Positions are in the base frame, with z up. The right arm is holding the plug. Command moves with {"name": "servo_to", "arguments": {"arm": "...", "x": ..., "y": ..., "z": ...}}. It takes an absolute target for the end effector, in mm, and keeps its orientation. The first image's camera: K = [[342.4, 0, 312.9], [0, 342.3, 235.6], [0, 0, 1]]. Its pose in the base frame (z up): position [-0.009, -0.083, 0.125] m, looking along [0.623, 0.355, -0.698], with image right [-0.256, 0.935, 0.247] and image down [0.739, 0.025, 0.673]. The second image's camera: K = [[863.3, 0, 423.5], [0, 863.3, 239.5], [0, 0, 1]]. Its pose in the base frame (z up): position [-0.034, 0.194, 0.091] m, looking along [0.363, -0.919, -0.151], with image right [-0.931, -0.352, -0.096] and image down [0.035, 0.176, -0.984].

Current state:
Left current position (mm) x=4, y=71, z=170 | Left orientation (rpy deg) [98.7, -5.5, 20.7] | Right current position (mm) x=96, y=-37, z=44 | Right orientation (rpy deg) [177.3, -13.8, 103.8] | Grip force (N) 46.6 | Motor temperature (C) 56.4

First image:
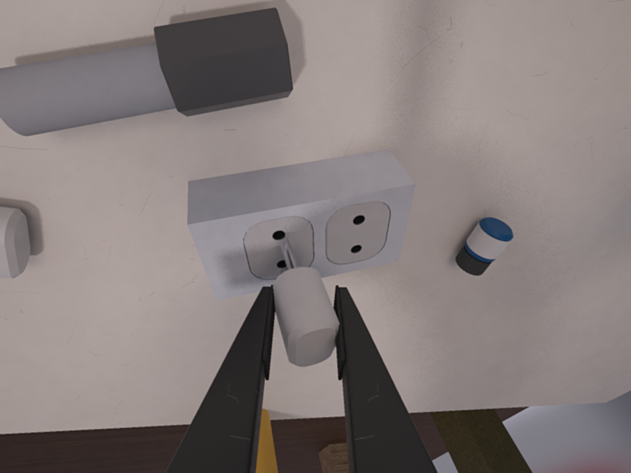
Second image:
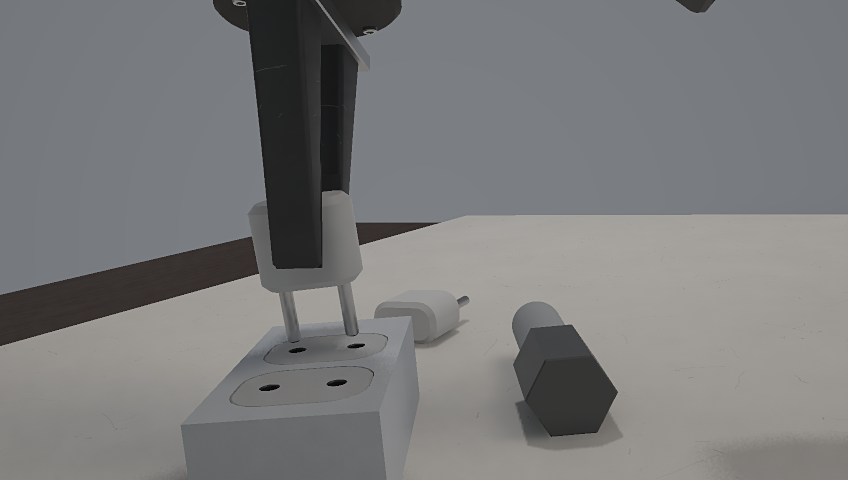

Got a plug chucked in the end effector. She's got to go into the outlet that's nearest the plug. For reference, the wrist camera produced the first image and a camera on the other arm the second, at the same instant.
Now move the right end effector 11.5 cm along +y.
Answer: {"name": "servo_to", "arguments": {"arm": "right", "x": 96, "y": 78, "z": 44}}
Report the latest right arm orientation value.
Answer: [177.3, -13.8, 103.8]
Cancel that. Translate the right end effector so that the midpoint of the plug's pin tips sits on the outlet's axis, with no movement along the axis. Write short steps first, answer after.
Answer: Now at x=96, y=-37, z=44
Move by x=0, y=-1, z=0
x: 96 + 0 = 96
y: -37 - 1 = -38
z: 44 + 0 = 44
=> {"name": "servo_to", "arguments": {"arm": "right", "x": 96, "y": -38, "z": 44}}
